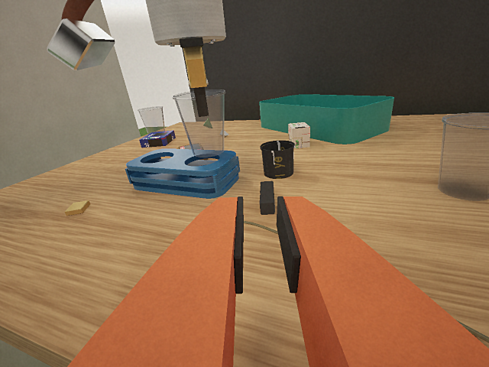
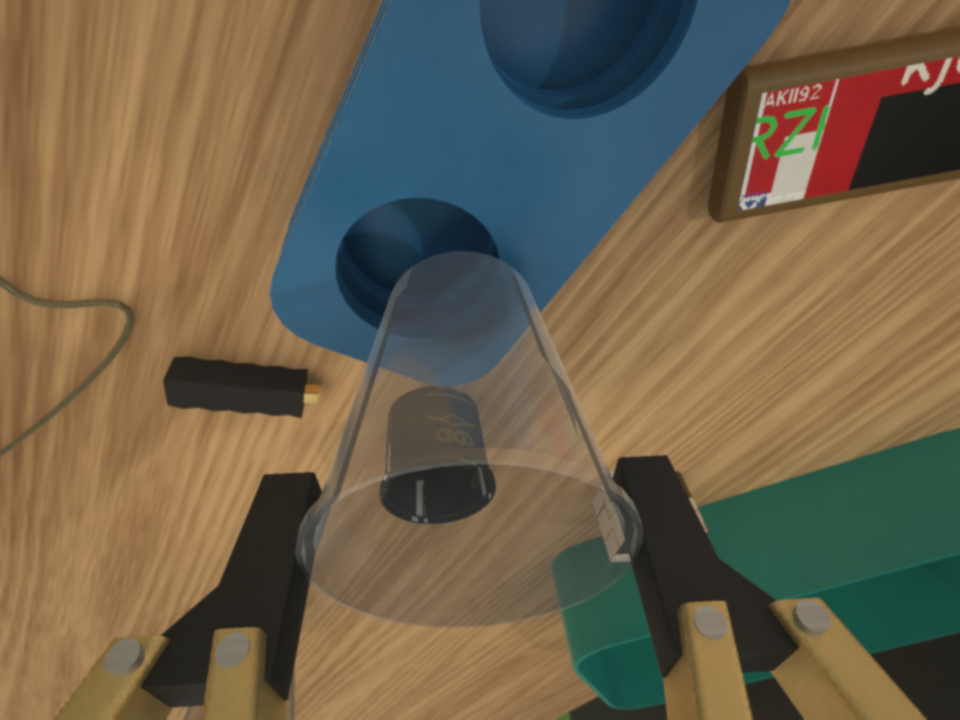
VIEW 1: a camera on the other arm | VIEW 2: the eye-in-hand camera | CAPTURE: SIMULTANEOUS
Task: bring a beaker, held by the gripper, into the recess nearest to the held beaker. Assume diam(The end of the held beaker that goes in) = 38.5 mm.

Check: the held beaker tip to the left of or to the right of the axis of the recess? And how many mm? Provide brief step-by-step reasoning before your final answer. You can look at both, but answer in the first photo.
Leading end at (208, 151), recess at (202, 159)
Gap along the axis ≈ 5.8 mm
Pushed straight in, it lands at (209, 155)
Its miss has a component of 7.9 px to the right
Scale that way ≈ 0.82 px/mm
Offset = 7.9 / 0.82 = 9.6 mm
Answer: Right, 9.6 mm

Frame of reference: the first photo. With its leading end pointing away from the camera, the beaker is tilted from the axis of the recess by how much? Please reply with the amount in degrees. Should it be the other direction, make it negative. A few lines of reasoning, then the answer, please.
If it were straight, the beaker would be seen about 73° from end-on
It's seen about 70° from end-on
Its back end leans 73 - 70 = 3° nearer to the camera, so its leading end points further from the camera
Answer: 3

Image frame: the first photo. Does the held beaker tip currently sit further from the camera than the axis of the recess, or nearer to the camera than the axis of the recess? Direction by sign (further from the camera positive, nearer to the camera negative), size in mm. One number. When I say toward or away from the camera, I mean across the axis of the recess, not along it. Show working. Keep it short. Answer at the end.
The first photo: leading end at (208, 151), recess at (202, 159)
The second photo: leading end at (461, 314), recess at (419, 275)
Let g be the gap along the axis, d the offset away from the first photo's camera, and s the offset to the right in the first photo
s ≈ 9.6 mm
In the first photo it looks 8.6 mm out along the axis: 0.95 g + 0.31 d - 0.01 s = 8.6
In the second photo it looks 10.5 mm across the axis (right is positive): 1.0 d + 0.07 s = 10.5
Solving: g = 5.9 mm, d = 9.8 mm
Answer: 9.8

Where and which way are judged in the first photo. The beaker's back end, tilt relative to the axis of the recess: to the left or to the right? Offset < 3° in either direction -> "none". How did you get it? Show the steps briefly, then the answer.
Leading end at (208, 151)
30 mm back along its center line: (204, 127)
If it were straight, that would be at (204, 127)
The difference has a component of 0.2 px to the right
At about 0.85 px/mm, that's 0.2 / 0.85 = 0.2 mm
Its back end leans asin(0.2 / 30) = 0° that way
Answer: none
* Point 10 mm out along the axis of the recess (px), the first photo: (200, 151)
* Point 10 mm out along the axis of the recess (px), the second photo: (421, 297)
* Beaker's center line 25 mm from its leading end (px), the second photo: (464, 381)
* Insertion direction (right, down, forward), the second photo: [-0.11, -0.67, 0.73]
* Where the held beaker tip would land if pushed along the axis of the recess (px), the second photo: (459, 301)
